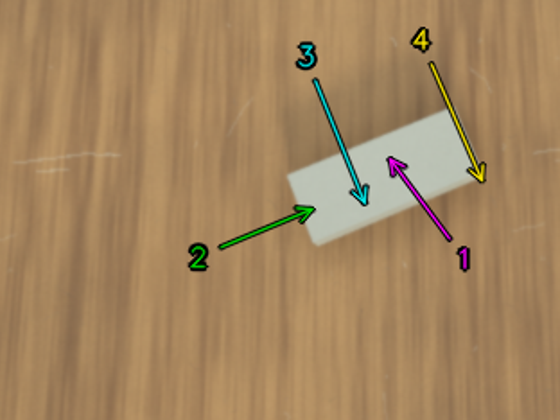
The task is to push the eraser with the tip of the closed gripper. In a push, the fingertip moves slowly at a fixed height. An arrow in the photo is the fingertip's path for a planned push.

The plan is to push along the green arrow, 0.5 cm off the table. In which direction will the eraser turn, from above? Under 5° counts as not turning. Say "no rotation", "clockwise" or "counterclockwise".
no rotation
